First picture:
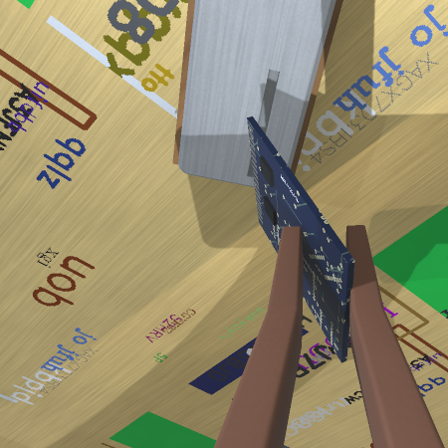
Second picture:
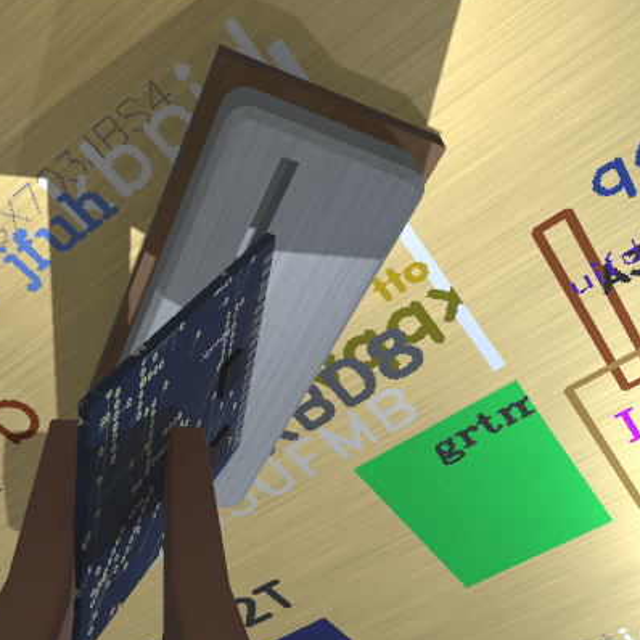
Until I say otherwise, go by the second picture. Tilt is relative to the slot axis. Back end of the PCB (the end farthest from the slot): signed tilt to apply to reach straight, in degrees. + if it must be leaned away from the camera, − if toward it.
12.6°
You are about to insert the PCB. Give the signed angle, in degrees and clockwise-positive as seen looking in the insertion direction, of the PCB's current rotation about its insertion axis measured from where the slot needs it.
-15.6°
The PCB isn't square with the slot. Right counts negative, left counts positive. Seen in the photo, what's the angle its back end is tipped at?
24.0°
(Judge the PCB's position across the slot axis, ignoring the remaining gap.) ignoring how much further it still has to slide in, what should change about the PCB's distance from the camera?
make it closer
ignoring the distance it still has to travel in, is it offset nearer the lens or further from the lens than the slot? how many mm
further from the lens, 1 mm
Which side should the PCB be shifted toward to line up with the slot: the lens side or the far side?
the lens side
